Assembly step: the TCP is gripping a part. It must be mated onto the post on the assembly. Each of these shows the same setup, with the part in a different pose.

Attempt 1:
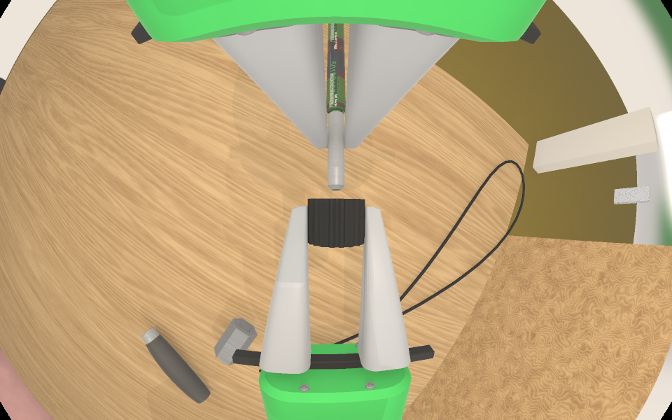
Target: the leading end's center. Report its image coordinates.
(336, 198)
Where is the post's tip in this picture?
(335, 189)

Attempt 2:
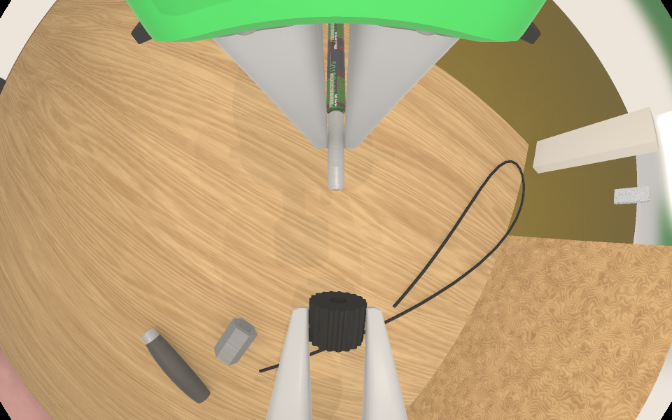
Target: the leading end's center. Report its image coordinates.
(338, 300)
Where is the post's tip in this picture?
(335, 189)

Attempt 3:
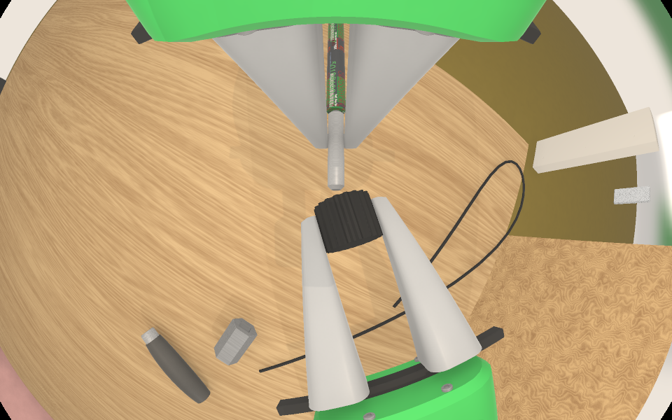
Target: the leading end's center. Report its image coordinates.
(341, 202)
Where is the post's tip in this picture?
(335, 189)

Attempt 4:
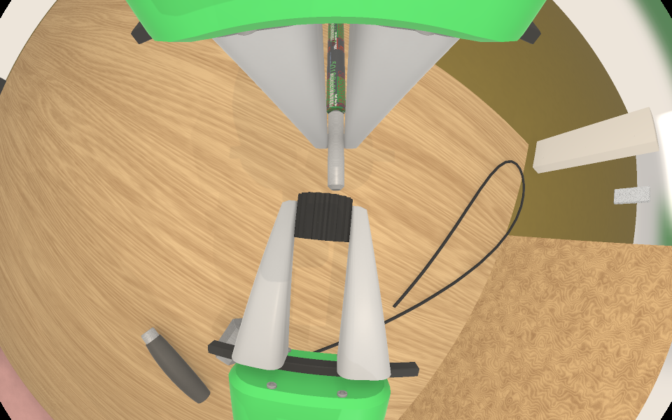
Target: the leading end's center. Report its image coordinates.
(325, 197)
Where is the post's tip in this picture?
(335, 189)
